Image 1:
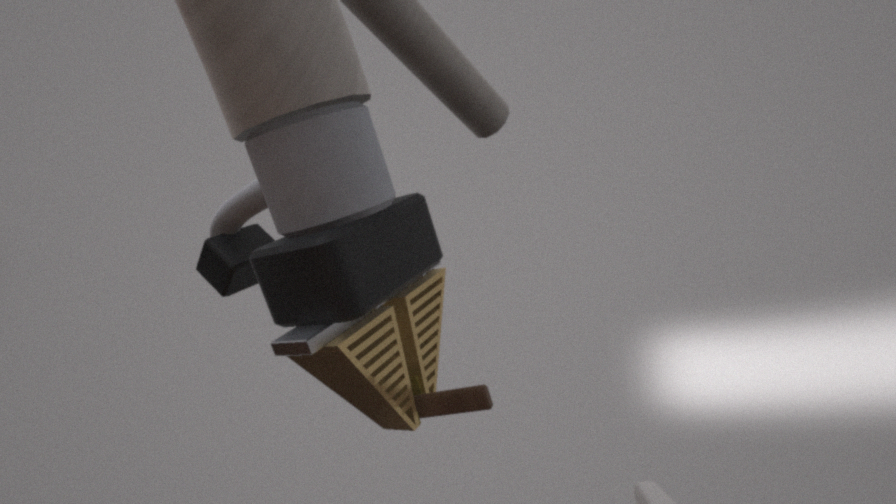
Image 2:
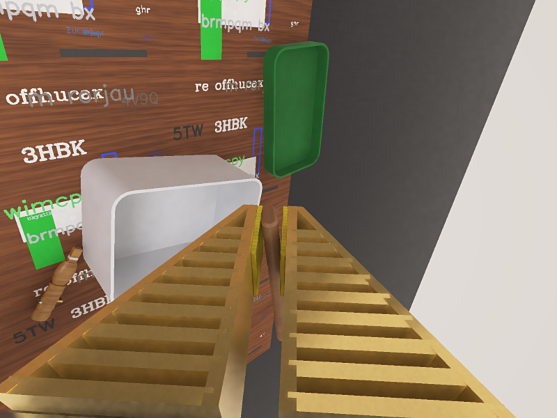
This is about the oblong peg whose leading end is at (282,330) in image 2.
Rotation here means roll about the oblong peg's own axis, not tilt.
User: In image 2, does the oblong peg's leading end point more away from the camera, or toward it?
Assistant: Away
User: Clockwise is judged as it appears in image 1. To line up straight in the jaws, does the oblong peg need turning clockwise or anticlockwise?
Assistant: Anticlockwise
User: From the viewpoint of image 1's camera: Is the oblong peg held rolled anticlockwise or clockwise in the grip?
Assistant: Clockwise
